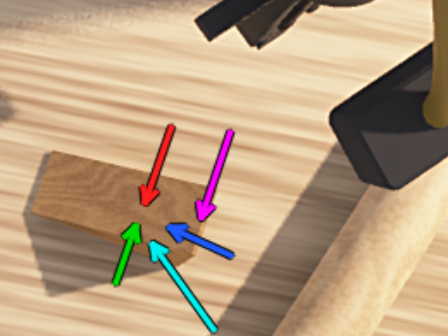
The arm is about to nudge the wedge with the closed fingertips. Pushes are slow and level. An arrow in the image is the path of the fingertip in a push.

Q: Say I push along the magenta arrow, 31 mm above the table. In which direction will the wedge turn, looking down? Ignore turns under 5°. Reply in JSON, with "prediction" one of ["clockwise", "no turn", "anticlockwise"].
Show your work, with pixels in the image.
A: The push goes from (230, 132) to (201, 217).
In the image, it goes mostly down.
The center of mass is at (141, 211). Projected to the push's height, it's at (145, 206).
The push's line passes right of the center of mass.
Pushing down, right of the center of mass, turns it clockwise.
Answer: {"prediction": "clockwise"}
